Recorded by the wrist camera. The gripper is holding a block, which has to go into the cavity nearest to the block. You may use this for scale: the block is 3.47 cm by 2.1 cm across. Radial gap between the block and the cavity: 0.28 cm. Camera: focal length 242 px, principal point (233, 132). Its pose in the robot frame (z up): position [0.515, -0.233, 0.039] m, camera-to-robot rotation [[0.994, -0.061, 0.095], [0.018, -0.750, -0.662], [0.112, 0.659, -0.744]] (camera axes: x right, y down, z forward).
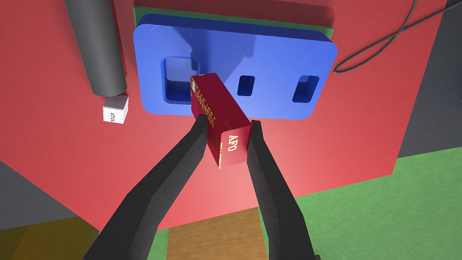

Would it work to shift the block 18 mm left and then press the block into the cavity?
No. Tilt the block's tail end 17° left, pivoting on its leading end. Turn it 3° clockwise, as seen from its tail end. Then make that move, and guide it straight in.
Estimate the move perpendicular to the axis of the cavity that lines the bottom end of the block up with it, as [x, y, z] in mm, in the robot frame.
[-18.2, 3.1, 0.0]
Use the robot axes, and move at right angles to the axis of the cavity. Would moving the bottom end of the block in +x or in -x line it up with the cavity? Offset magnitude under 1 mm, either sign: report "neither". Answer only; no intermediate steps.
-x
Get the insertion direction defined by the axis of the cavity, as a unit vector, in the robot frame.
[0.00, 0.00, -1.00]
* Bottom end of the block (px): (203, 93)
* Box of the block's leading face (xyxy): [190, 72, 216, 112]
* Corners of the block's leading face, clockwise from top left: (190, 75), (216, 72), (215, 108), (191, 112)
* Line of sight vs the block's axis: 39°
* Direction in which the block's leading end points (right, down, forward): [-0.40, -0.66, 0.64]
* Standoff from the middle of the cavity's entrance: 13 mm
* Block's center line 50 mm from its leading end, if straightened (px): (205, 135)
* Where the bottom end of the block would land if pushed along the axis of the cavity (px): (203, 84)
